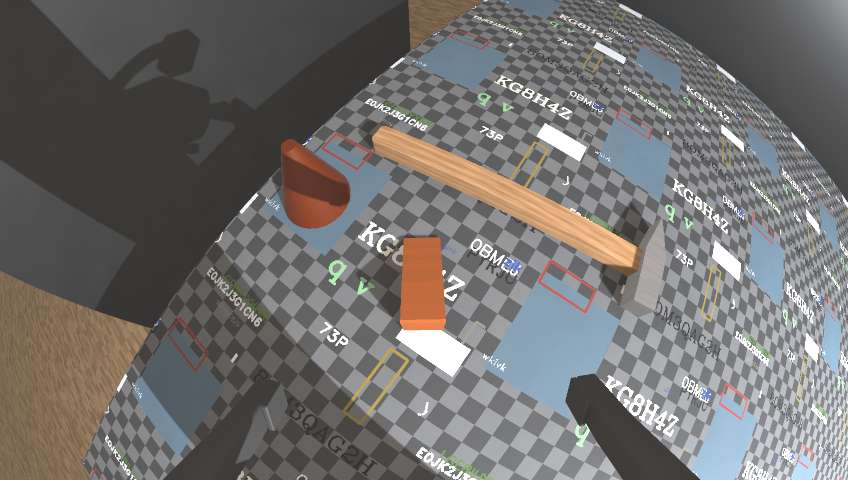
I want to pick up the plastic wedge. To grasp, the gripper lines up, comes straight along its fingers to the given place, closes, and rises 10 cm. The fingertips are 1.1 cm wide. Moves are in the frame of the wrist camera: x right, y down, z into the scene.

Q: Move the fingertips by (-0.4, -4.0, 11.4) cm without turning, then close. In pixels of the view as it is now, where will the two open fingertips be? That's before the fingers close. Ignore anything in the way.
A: (344, 260) and (493, 258)

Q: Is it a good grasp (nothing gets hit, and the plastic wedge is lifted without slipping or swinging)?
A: No
